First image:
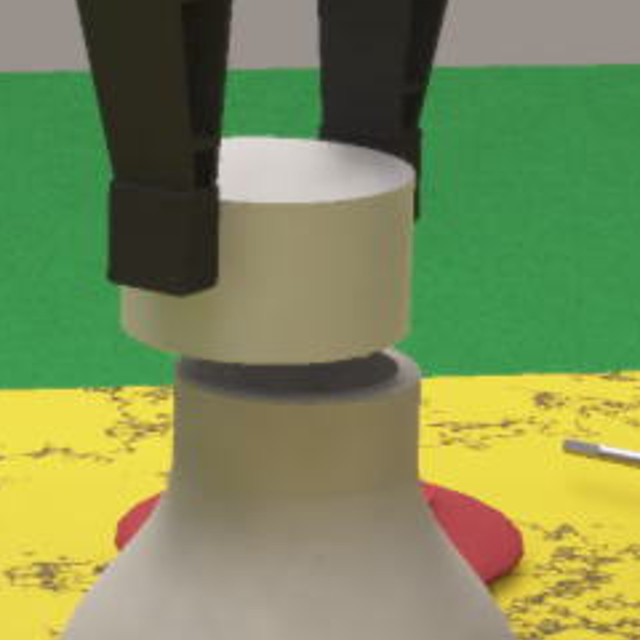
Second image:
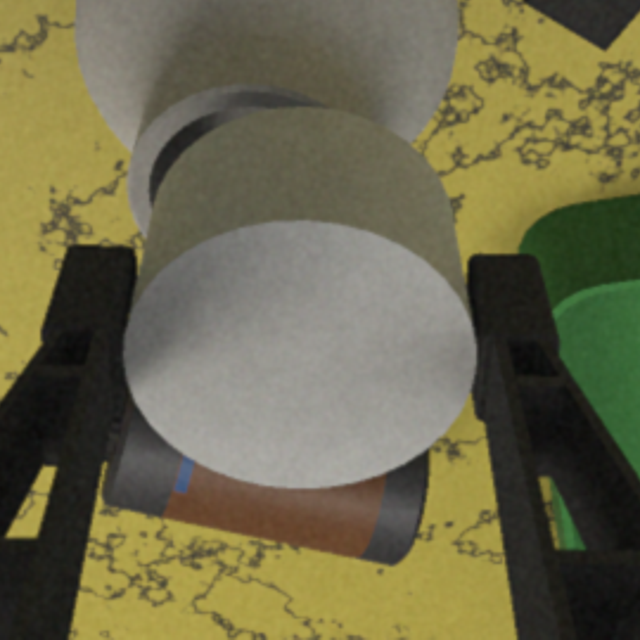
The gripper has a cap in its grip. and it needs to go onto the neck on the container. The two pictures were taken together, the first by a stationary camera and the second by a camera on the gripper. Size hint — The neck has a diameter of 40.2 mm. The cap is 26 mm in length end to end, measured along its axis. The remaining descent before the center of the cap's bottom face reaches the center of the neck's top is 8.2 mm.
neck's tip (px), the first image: (298, 365)
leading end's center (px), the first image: (265, 325)
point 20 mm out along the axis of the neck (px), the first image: (301, 245)
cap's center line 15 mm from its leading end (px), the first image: (267, 234)
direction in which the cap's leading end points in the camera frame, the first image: [-0.03, 0.98, 0.19]
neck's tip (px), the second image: (251, 194)
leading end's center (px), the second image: (302, 234)
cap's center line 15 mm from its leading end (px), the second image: (301, 304)
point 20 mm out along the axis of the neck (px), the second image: (243, 282)
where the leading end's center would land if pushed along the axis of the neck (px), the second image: (303, 200)
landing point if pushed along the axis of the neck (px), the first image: (264, 374)

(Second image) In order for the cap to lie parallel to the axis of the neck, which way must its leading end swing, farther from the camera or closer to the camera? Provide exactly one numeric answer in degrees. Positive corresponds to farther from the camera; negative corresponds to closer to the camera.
0

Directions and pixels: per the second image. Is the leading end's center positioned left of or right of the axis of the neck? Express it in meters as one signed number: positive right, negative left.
0.0082

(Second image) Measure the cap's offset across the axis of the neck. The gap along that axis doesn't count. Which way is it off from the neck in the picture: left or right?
Right

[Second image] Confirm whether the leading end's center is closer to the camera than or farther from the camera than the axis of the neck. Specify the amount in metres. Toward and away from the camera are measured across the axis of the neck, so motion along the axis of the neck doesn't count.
0.0006 m farther
